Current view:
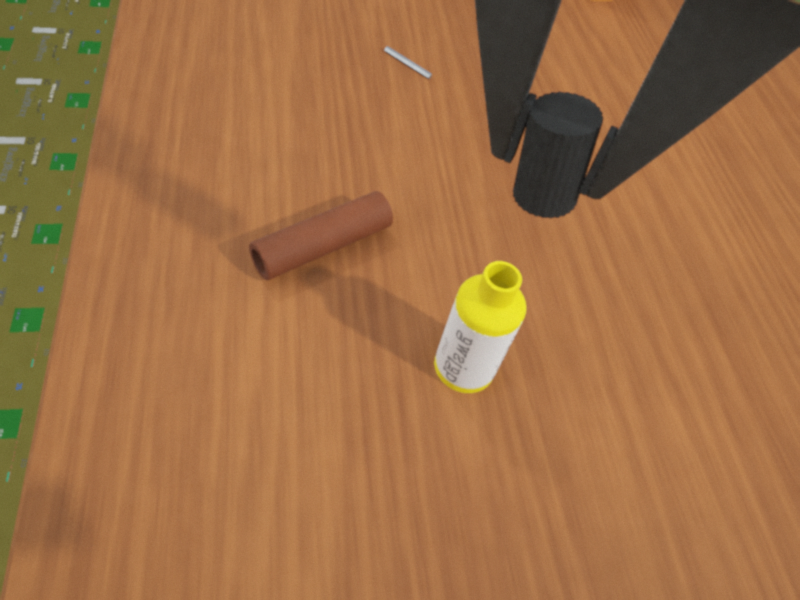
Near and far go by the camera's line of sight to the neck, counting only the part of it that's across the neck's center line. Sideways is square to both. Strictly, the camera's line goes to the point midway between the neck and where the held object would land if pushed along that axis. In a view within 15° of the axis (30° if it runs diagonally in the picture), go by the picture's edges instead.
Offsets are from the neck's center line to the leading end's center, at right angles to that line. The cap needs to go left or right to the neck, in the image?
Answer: Left

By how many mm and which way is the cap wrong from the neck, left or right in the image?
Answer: 1.9 mm right

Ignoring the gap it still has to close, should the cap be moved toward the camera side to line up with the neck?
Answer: No

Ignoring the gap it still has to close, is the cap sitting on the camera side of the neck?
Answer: Yes

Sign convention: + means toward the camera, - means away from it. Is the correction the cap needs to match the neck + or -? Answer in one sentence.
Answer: The correction is -.

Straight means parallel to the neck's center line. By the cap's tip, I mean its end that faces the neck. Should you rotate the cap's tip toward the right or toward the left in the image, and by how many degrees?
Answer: Toward the left, 6.9°

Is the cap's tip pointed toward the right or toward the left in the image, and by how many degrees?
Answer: Toward the right, 6.9°
